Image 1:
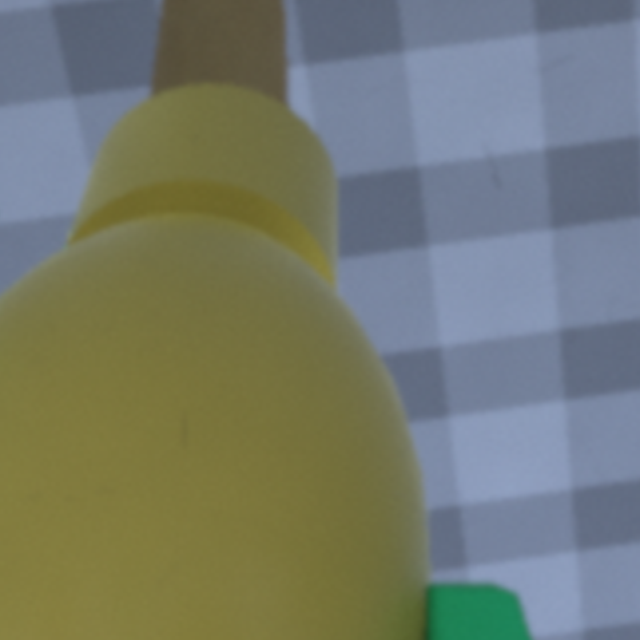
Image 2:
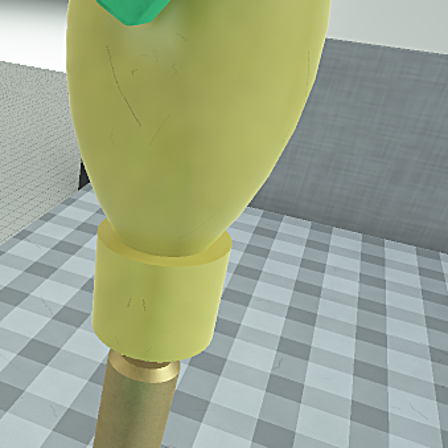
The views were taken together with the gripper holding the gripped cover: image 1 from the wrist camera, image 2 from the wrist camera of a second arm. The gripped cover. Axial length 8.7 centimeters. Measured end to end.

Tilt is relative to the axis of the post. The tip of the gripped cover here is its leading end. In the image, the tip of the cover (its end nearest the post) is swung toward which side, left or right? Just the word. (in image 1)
right

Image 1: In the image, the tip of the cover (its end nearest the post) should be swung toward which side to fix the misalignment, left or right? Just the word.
left

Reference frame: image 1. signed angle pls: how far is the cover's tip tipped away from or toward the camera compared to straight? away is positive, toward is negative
+2°

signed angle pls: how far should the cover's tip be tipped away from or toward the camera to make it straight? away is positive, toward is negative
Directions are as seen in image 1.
-2°

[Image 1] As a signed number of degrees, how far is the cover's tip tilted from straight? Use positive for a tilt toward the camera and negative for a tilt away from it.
-2°
